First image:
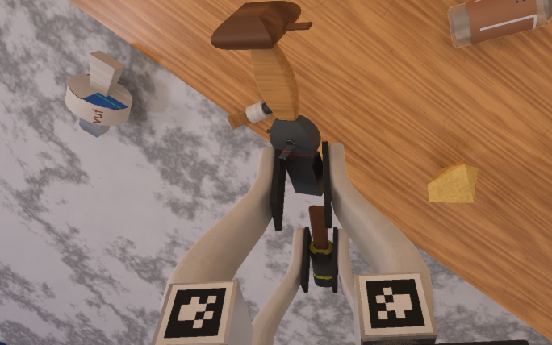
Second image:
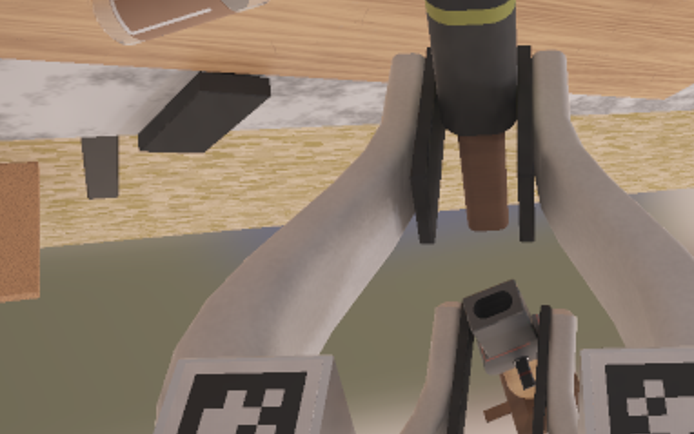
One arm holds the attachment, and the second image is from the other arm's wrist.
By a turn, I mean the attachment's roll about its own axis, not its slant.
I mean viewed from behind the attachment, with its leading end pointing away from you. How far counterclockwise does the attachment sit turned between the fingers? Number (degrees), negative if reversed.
-23

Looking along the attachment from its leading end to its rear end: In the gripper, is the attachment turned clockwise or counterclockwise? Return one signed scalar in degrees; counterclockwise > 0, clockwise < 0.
23

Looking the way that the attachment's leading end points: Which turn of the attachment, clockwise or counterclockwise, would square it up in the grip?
Counterclockwise

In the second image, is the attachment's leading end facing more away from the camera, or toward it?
Toward
